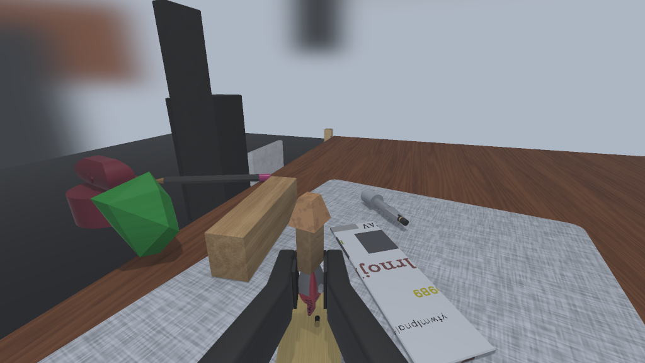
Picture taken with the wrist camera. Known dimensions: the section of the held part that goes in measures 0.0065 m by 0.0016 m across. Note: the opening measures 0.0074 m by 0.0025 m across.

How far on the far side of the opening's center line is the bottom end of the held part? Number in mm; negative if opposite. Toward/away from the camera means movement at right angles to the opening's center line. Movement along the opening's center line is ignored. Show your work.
Tip at (311, 311), opening at (317, 321)
Gap along the axis ≈ 3.0 mm
Pushed straight in, it lands at (311, 315)
Its miss has a component of 5.5 px away from the camera
Scale that way ≈ 1.6 px/mm
Offset = 5.5 / 1.6 = 3.4 mm
Answer: 3.4
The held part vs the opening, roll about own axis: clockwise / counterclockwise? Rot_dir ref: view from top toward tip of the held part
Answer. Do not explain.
Clockwise
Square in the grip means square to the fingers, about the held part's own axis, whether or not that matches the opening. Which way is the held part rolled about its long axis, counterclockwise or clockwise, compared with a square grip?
Clockwise
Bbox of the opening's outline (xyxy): [314, 315, 319, 327]
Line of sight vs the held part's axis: 45°
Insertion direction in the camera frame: [0.00, 0.94, 0.35]
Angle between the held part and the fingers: 90°
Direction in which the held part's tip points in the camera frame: [0.00, 0.94, 0.35]
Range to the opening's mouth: 15.5 cm
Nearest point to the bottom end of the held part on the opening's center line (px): (317, 316)
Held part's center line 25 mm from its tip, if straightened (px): (310, 270)
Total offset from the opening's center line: 4.4 mm
